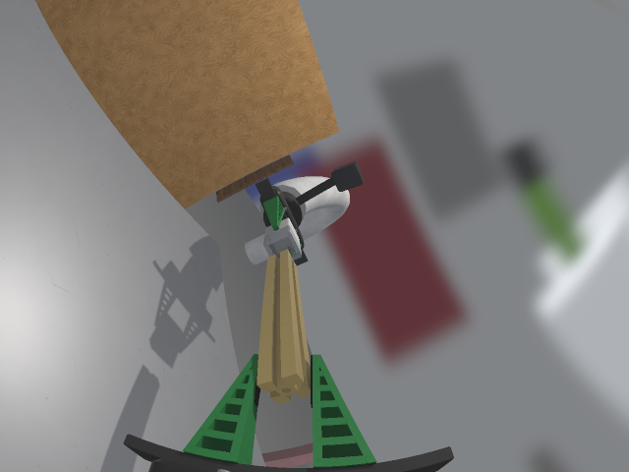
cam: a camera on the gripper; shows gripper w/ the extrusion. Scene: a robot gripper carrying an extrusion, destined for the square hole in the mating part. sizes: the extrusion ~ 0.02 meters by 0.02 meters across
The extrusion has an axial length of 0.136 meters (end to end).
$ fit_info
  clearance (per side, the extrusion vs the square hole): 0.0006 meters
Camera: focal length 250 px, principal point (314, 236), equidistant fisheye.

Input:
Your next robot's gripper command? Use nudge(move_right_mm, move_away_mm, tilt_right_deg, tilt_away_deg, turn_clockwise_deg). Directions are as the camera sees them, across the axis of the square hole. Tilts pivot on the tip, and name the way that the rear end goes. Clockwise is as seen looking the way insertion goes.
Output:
nudge(0.5, -0.2, 0, 0, 0)
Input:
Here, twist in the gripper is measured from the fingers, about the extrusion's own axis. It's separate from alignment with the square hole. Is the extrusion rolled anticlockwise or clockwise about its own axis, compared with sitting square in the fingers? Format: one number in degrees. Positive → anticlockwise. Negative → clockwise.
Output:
21.1
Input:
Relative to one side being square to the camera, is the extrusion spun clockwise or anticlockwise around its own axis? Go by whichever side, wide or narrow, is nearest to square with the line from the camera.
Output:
anticlockwise
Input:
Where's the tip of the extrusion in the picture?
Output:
(282, 262)
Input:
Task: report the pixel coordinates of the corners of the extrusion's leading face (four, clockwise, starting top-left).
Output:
(267, 257), (287, 248), (296, 266), (277, 274)
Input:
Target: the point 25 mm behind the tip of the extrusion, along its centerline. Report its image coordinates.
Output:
(282, 275)
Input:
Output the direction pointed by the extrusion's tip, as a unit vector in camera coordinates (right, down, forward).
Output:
[-0.12, -0.35, 0.93]
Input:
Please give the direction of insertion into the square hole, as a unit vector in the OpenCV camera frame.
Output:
[-0.12, -0.35, 0.93]
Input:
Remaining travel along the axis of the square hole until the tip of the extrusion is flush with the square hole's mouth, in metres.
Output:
Hard to tell from this far: about 0.004 to 0.031 m. A closer look would settle it.
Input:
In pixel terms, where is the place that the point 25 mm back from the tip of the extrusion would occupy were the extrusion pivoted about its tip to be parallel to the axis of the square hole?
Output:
(282, 275)
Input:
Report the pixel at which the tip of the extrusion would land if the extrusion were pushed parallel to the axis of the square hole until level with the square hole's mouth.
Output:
(282, 250)
